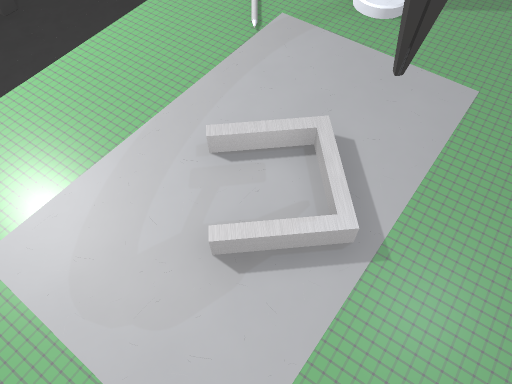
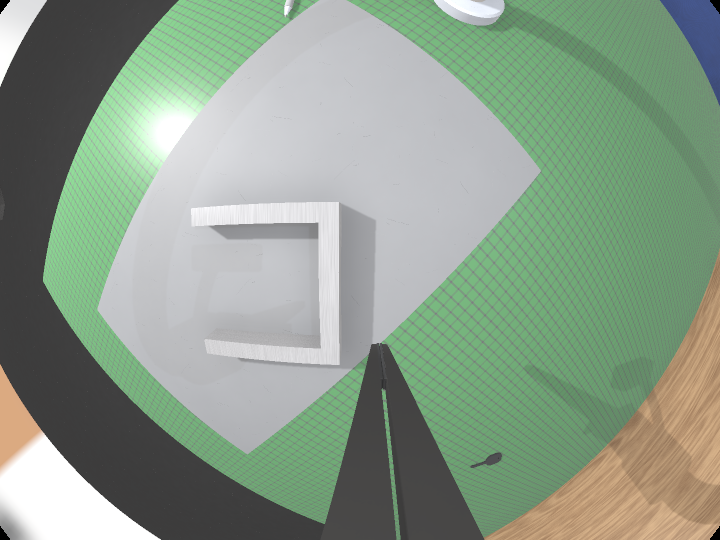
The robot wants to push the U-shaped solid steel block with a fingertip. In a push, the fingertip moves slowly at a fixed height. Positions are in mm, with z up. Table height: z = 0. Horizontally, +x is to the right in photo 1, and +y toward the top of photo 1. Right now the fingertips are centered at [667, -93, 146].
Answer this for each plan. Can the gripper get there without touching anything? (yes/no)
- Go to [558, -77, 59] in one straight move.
yes
